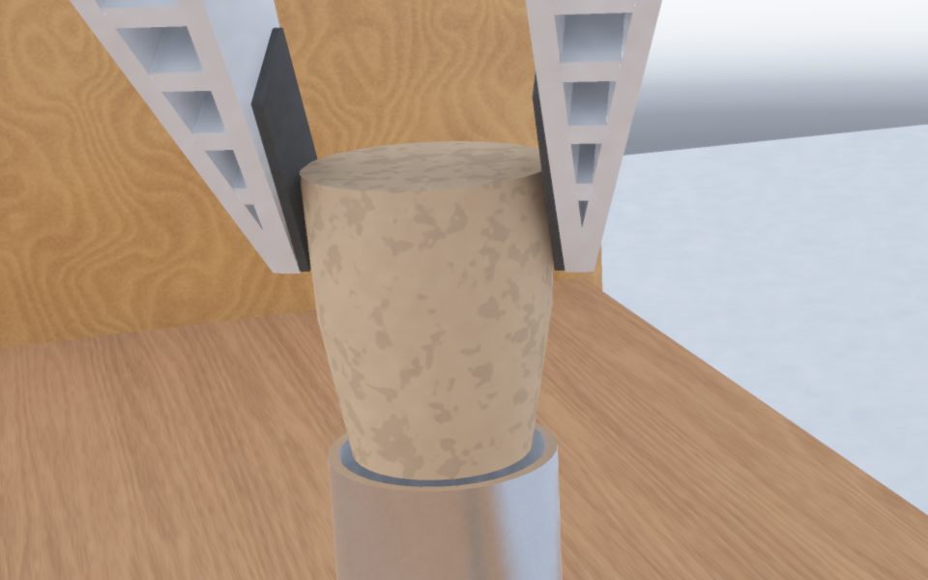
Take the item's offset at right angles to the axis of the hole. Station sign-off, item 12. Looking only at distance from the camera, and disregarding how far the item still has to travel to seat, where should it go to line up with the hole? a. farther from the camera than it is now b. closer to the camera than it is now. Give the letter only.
a

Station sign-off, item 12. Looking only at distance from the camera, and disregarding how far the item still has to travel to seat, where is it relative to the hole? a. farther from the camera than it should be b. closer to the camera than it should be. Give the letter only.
b
